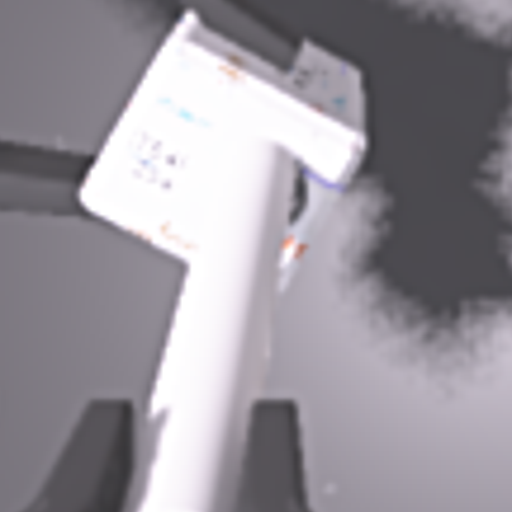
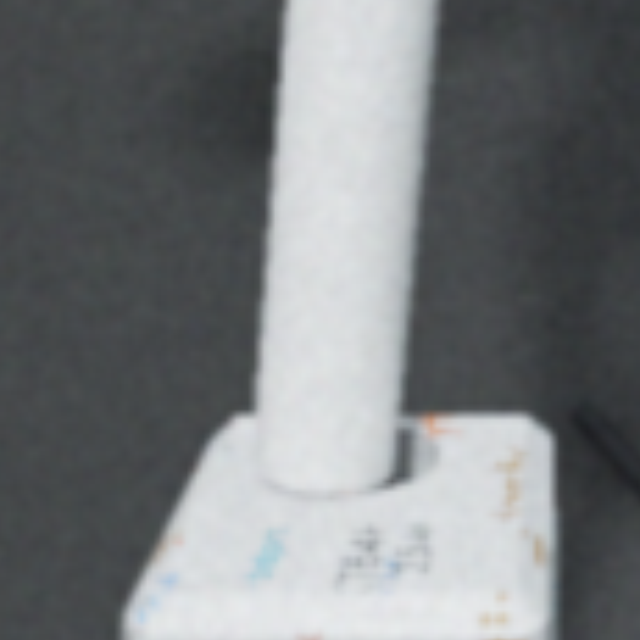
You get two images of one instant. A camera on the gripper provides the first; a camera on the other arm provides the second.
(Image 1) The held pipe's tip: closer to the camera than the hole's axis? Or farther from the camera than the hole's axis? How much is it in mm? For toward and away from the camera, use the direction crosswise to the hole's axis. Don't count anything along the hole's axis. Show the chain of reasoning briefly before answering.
Image 1: leading end at (258, 170), hole at (264, 192)
Image 2: leading end at (323, 463), hole at (361, 457)
Let g be the gap along the axis, d the offset away from image 1's camera, and s the offset to the right in image 1
s ≈ -1.9 mm
In image 1 it looks -3.5 mm out along the axis: 0.31 g + 0.95 d + 0.01 s = -3.5
In image 2 it looks -0.3 mm out along the axis: 0.9 g + 0.08 d + 0.42 s = -0.3
Solving: g = 0.9 mm, d = -4.0 mm
=> closer, 4.0 mm
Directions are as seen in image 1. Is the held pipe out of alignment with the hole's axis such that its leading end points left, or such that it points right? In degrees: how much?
0°
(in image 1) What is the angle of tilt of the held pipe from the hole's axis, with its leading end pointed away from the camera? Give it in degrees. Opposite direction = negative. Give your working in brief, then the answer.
Leading end at (258, 170)
50 mm back along its center line: (227, 317)
If it were straight, that would be at (235, 277)
The difference has a component of 41.8 px farther from the camera
At about 7.0 px/mm, that's 41.8 / 7.0 = 6.0 mm
Its back end leans asin(6.0 / 50) = 7° that way, so its leading end points closer to the camera
=> -7
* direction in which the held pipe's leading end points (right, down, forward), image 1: [-0.02, -0.24, 0.97]
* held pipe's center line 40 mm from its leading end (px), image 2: (360, 43)
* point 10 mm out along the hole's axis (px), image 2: (358, 359)
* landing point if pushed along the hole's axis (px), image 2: (324, 471)
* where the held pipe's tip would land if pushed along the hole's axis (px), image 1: (258, 169)
